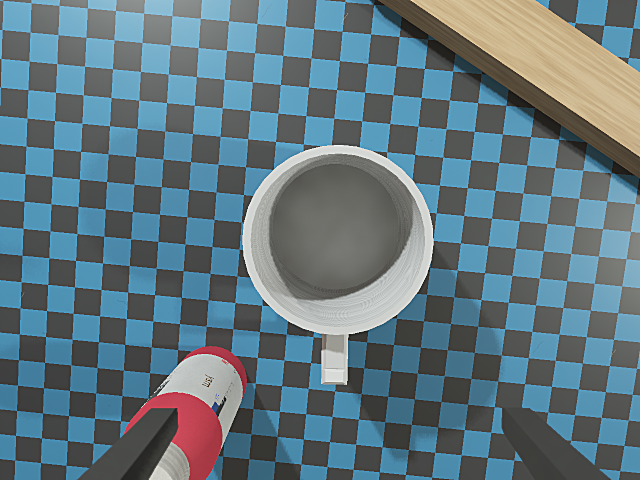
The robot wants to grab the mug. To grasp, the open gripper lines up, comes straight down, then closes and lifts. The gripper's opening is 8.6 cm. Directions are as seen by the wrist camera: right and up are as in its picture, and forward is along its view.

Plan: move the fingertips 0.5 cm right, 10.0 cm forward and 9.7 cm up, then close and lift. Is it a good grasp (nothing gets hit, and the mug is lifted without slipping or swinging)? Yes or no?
No
